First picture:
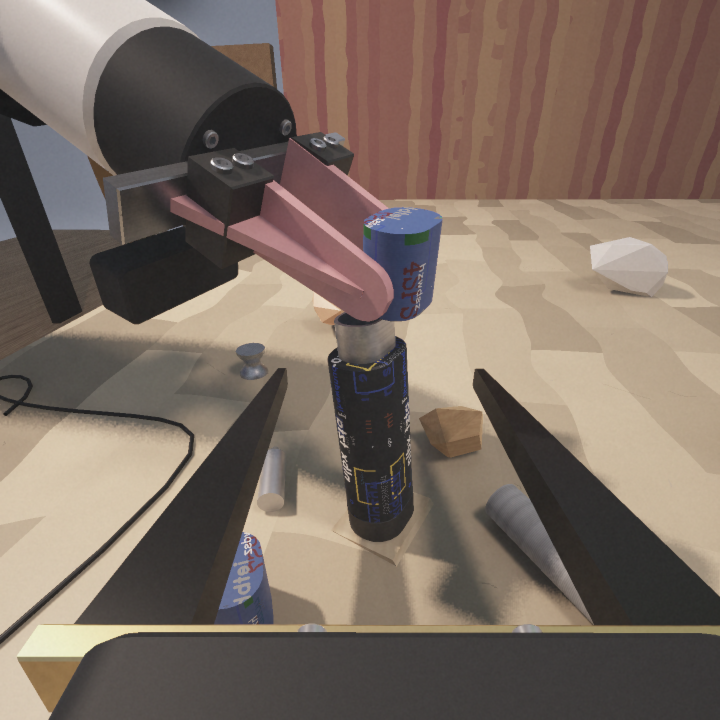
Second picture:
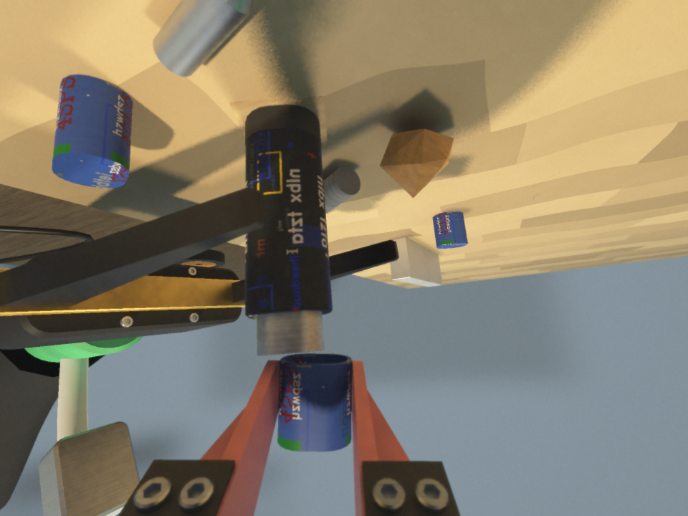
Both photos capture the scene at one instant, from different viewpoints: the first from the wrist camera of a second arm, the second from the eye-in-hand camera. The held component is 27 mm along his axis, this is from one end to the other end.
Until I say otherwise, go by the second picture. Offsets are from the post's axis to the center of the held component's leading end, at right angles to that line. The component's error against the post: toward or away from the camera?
Away
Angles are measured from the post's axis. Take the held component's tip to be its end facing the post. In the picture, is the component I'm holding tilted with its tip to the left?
No
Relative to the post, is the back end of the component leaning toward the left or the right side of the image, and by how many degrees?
Toward the left side, 4 degrees
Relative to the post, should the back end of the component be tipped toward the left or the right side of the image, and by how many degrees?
Toward the right side, 4 degrees
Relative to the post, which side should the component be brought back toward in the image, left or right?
Left
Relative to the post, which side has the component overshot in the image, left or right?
Right
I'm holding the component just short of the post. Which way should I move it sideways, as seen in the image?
Left.
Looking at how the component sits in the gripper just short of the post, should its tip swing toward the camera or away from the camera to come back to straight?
Its tip should swing 10° away from the camera.
